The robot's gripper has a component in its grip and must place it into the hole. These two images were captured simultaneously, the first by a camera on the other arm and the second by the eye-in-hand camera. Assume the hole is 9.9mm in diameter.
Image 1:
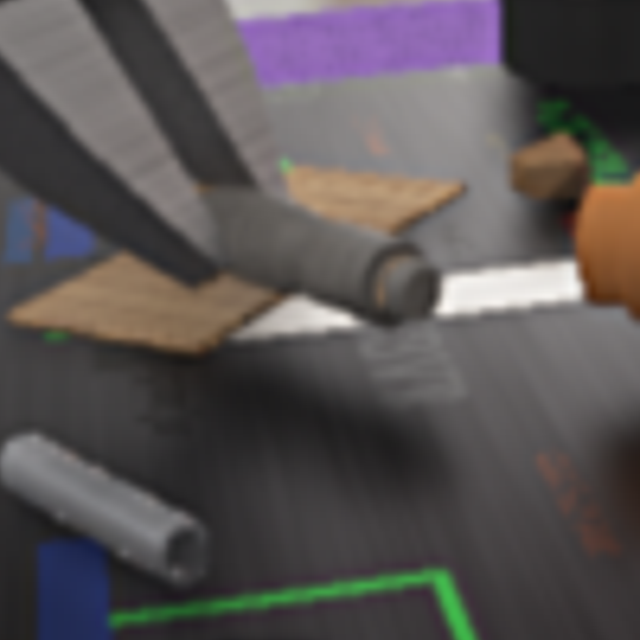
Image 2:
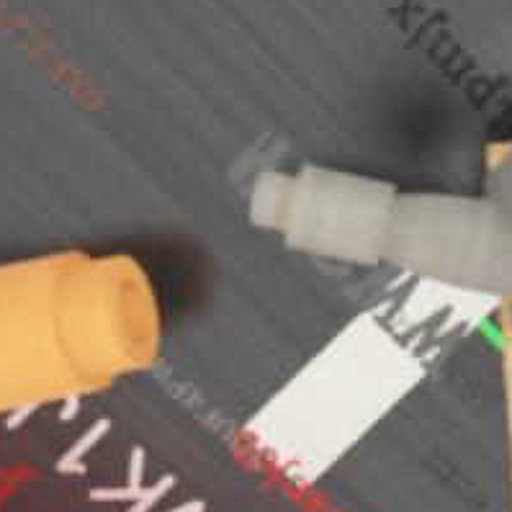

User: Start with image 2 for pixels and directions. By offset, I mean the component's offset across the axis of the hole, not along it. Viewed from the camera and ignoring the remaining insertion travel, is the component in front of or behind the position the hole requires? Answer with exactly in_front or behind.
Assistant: behind
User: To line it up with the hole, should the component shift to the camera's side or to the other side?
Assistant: the camera's side
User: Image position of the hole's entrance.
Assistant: x=133, y=310
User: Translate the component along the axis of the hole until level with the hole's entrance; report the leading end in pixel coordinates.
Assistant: x=121, y=225
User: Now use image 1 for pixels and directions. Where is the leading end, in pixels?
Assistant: x=423, y=294
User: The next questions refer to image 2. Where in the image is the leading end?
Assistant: x=259, y=197
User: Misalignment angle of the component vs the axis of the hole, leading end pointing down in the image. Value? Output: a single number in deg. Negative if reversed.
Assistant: -25
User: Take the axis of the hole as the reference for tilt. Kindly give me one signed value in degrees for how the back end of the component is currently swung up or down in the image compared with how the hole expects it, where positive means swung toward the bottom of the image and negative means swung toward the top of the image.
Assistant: +25°
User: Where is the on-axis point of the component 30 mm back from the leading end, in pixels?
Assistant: x=446, y=239
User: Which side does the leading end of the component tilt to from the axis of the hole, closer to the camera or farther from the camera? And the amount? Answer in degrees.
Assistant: Closer, 1 degree
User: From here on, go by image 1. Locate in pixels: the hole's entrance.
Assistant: x=595, y=245
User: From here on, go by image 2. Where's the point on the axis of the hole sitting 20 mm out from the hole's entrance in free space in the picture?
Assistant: x=263, y=283
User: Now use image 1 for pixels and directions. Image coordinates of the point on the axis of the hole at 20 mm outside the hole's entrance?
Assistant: x=465, y=236
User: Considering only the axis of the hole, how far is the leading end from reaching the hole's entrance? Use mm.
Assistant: 21.6 mm
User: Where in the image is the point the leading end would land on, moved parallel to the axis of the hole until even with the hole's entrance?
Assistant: x=567, y=305
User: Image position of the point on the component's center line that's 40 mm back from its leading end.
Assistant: x=250, y=235
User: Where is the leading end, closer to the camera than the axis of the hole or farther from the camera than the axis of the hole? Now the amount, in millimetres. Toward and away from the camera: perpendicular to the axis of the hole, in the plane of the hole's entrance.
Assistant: Closer, 10.4 mm
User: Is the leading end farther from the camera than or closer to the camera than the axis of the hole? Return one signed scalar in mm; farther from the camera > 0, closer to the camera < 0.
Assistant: -10.4
